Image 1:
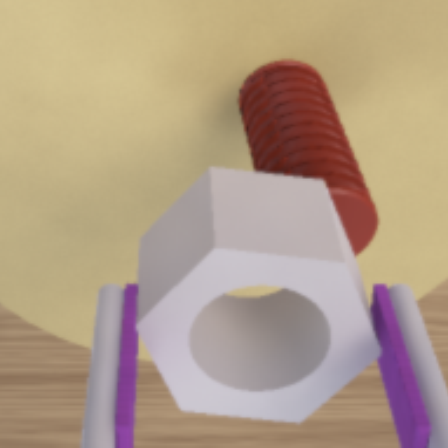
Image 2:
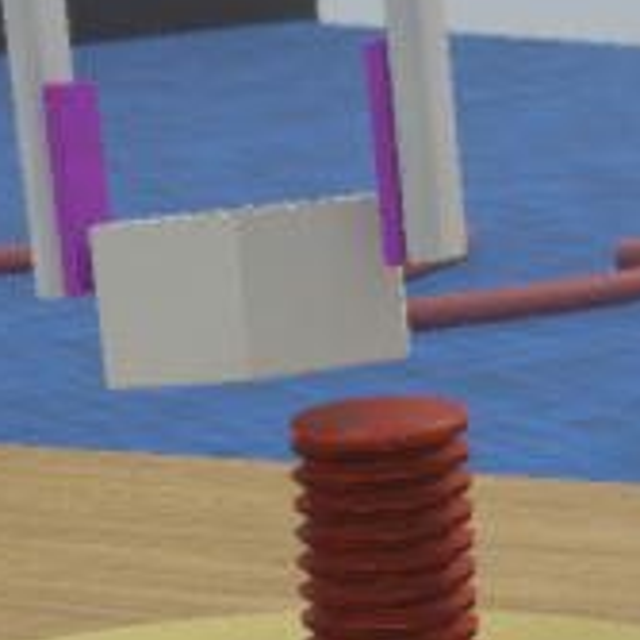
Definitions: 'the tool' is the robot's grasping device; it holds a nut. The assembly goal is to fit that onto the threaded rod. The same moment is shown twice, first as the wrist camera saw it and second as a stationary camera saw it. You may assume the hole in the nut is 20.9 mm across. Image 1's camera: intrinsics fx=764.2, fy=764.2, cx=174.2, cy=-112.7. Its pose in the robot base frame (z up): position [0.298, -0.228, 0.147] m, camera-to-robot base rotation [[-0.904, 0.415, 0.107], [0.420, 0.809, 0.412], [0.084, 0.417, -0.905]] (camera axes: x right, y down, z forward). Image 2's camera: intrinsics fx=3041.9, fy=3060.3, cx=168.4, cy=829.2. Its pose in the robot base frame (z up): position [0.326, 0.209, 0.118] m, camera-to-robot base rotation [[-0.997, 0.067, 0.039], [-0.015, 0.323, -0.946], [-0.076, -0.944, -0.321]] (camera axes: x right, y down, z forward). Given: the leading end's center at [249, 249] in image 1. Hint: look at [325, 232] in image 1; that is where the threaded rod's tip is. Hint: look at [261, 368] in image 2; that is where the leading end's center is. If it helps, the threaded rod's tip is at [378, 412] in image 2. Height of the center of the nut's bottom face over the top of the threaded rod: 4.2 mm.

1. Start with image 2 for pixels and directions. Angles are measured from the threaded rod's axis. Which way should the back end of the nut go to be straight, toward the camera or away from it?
Toward the camera, by 6.7°.

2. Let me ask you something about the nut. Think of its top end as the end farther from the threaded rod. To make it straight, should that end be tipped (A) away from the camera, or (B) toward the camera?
B

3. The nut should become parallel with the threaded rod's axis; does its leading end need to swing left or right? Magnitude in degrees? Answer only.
2.3 degrees left

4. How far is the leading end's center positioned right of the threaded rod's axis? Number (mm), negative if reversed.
-12

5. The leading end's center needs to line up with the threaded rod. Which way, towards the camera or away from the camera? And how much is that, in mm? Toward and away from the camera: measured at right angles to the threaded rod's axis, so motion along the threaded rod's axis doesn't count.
8 mm towards

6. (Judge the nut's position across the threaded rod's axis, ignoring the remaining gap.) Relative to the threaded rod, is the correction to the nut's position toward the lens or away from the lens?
Toward the lens
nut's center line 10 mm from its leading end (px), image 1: [255, 299]
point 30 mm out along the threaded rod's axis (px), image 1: [382, 409]
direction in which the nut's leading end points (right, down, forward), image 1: [0.00, -0.33, 0.94]
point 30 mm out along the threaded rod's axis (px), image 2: [362, 125]
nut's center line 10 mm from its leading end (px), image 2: [251, 275]
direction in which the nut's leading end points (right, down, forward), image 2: [0.11, 0.97, 0.21]
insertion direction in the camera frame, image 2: [0.08, 0.94, 0.32]
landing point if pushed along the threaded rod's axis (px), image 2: [264, 406]
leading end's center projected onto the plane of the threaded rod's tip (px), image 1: [244, 228]
